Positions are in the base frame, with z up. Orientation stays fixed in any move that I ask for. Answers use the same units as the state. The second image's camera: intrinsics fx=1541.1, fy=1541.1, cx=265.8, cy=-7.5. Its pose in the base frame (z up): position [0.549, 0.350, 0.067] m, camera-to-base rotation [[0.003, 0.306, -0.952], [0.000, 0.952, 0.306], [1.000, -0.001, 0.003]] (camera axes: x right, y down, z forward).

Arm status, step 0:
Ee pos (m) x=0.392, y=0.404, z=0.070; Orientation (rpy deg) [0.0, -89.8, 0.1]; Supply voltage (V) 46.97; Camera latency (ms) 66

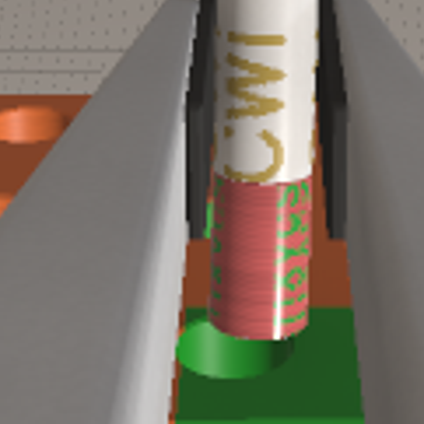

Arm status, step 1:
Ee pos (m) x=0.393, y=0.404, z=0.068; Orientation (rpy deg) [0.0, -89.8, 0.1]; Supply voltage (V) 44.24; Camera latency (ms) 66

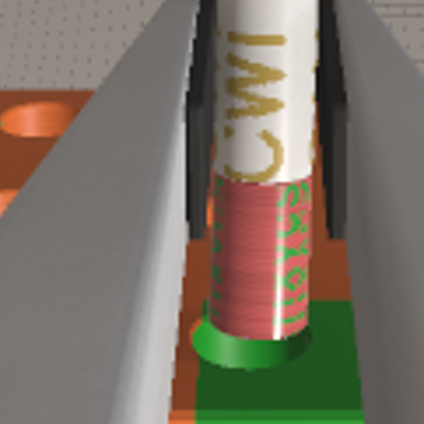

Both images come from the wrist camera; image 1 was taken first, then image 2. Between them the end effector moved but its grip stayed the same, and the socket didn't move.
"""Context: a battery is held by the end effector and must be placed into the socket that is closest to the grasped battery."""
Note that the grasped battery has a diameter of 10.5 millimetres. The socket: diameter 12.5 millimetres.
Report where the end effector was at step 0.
x=0.392, y=0.404, z=0.070

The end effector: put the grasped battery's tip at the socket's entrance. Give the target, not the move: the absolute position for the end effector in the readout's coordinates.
x=0.392, y=0.406, z=0.067
